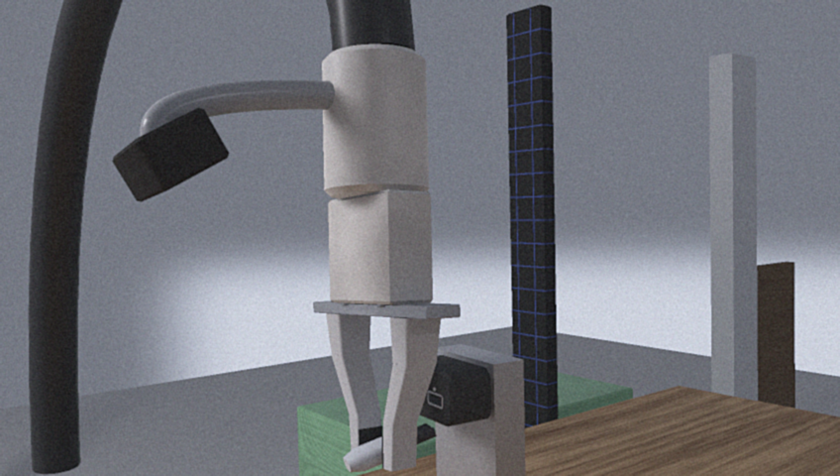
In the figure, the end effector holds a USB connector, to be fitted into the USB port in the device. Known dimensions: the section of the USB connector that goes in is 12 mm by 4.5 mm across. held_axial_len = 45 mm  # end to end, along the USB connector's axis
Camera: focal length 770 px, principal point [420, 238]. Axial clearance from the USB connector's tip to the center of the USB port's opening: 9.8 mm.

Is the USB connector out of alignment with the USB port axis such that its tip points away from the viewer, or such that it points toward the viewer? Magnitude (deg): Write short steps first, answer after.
If it were straight, the USB connector would be seen about 60° from end-on
It's seen about 75° from end-on
Its tail end leans 75 - 60 = 15° away from the viewer, so its tip points toward the viewer
Answer: Toward, 15 degrees
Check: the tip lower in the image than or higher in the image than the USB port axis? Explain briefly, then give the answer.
Tip at [431, 429], USB port at [435, 399]
Gap along the axis ≈ 9.8 mm
Pushed straight in, it lands at [448, 426]
Its miss has a component of 28.5 px toward the bottom of the picture
Scale that way ≈ 2.02 px/mm
Offset = 28.5 / 2.02 = 14.1 mm
Answer: Lower
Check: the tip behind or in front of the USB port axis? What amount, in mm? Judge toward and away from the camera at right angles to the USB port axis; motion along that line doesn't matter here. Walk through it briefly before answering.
Tip at [431, 429], USB port at [435, 399]
Gap along the axis ≈ 9.8 mm
Pushed straight in, it lands at [448, 426]
Its miss has a component of 7.8 px toward the viewer
Scale that way ≈ 1.02 px/mm
Offset = 7.8 / 1.02 = 7.6 mm
Answer: In front, 7.6 mm
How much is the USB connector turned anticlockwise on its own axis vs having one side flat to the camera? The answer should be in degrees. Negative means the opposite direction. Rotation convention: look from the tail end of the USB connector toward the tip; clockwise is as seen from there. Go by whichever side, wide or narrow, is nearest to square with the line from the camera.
-19
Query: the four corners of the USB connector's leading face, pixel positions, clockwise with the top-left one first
[426, 422], [434, 427], [437, 436], [428, 431]
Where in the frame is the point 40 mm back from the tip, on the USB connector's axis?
[356, 460]
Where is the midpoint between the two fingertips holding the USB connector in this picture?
[382, 461]
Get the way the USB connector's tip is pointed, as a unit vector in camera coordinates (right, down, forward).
[0.90, -0.29, 0.32]
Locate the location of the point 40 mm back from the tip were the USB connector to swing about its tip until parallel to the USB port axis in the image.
[359, 444]
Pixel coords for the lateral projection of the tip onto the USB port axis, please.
[418, 402]
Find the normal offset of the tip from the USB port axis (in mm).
16.1 mm
